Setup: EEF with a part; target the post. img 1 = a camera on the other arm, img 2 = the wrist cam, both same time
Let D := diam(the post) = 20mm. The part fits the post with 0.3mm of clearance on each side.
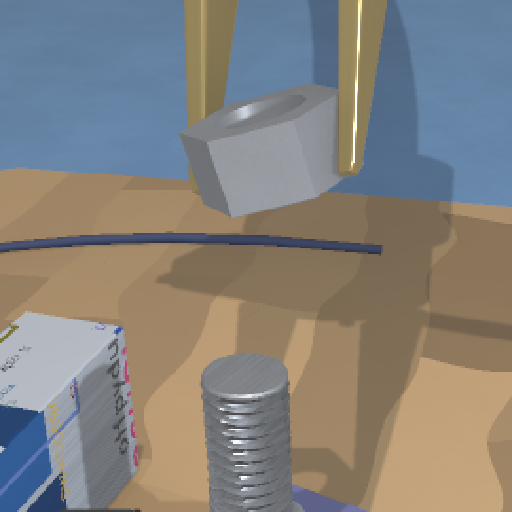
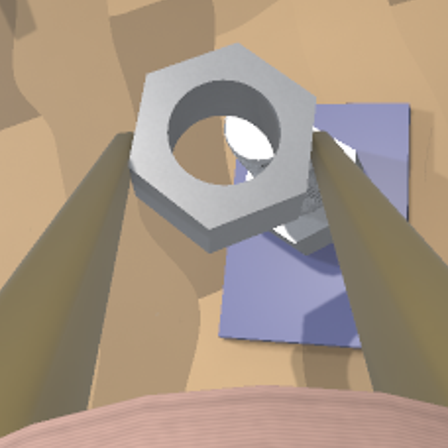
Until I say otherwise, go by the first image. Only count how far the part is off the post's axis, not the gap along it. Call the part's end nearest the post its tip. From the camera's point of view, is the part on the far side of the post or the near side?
The far side
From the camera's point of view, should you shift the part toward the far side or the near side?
The near side
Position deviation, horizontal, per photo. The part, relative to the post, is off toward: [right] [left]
Right
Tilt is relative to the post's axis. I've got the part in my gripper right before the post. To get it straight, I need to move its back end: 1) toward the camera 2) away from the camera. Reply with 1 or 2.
1
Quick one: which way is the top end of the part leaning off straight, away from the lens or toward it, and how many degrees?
Away from the lens, 7°
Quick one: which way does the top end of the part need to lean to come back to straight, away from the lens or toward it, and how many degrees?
Toward the lens, 7°
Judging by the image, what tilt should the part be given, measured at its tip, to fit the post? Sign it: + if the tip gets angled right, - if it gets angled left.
-15°
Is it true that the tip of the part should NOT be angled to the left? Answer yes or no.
no
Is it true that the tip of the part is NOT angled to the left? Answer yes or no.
yes
